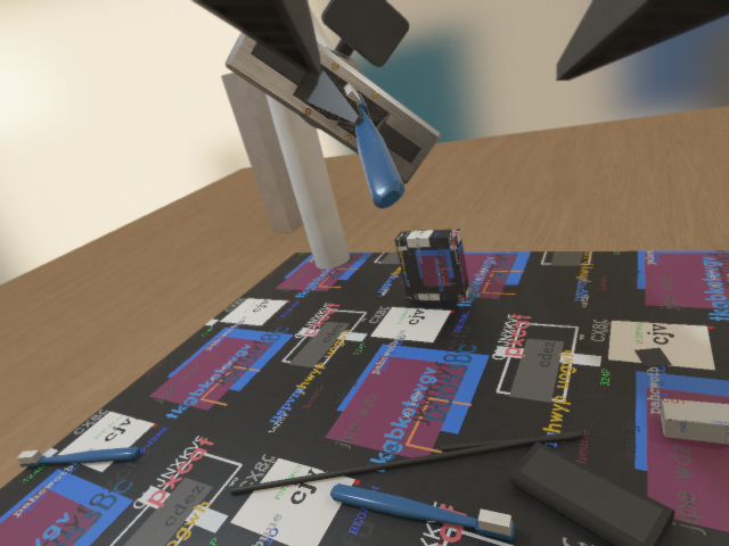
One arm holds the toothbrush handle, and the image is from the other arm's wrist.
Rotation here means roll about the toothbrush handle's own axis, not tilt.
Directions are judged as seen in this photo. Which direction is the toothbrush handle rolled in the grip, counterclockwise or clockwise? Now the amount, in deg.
clockwise, 14.9 deg
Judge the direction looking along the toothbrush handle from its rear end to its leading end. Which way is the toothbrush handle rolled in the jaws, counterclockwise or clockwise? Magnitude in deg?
counterclockwise, 14.9 deg
